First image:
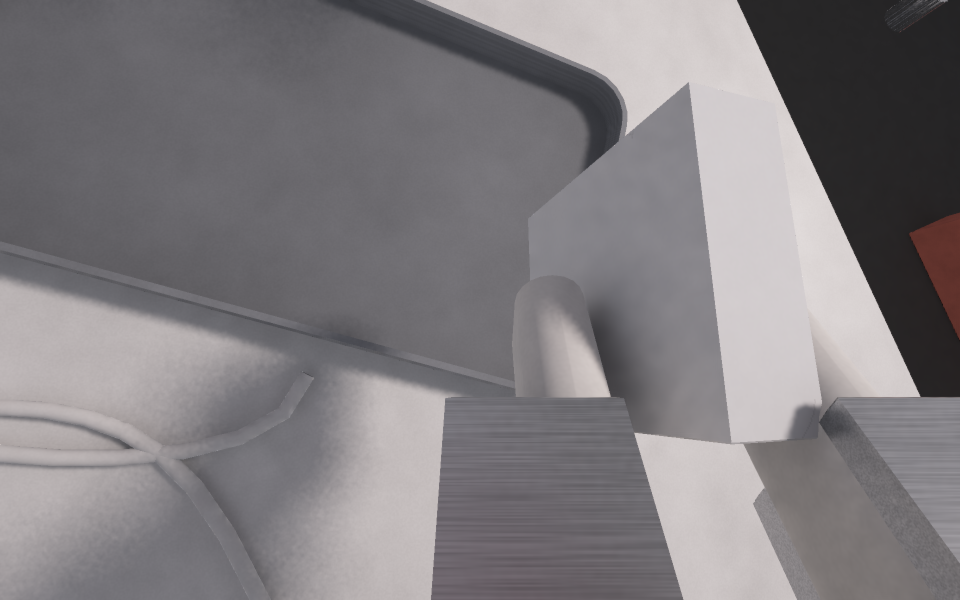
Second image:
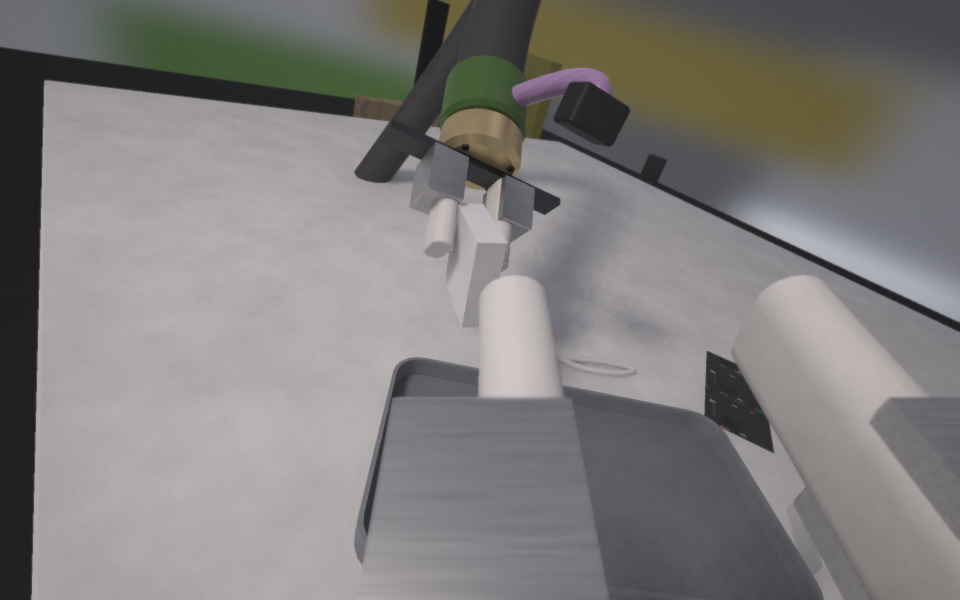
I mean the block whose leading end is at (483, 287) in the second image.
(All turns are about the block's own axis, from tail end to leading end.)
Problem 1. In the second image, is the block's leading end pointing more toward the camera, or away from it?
Toward
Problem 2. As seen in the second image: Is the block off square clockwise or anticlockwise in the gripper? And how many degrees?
19° anticlockwise
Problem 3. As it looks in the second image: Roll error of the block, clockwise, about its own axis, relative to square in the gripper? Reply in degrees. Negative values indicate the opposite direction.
-19
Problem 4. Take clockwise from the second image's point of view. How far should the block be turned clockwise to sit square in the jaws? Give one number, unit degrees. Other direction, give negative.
+19
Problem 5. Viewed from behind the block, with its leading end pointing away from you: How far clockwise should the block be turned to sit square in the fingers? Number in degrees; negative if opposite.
-19
